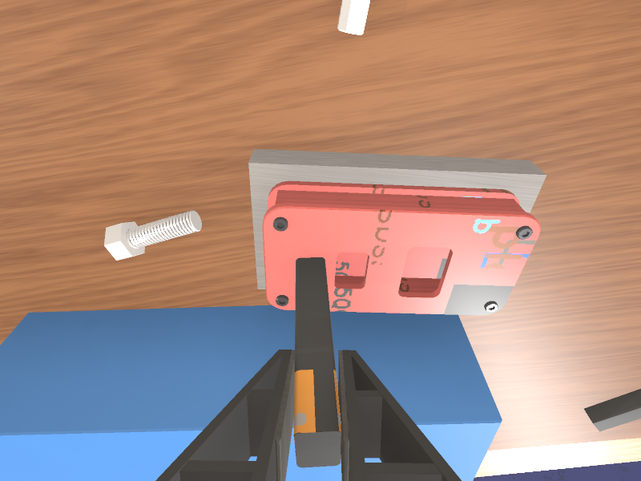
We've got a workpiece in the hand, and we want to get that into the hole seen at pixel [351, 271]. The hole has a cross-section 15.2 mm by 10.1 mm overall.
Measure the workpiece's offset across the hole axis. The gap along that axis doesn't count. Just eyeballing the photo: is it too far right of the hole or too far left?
It's too far left.
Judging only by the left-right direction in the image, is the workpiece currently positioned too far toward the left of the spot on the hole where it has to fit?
Yes
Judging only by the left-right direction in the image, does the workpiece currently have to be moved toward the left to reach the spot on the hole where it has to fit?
No
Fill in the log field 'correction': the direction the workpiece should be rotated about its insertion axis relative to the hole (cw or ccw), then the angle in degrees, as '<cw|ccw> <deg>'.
cw 3
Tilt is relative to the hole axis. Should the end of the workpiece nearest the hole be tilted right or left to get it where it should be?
right
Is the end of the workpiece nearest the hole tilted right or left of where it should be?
left
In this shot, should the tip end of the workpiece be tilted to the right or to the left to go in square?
It should be tilted to the right.
